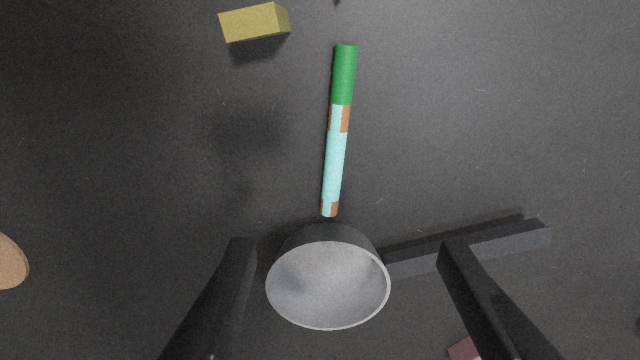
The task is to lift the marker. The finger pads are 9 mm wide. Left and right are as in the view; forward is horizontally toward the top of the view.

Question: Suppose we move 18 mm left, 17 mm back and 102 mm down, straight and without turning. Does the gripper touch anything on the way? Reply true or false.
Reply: false

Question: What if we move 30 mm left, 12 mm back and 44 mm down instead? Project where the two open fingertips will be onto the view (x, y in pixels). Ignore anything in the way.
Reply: (216, 209) and (341, 210)
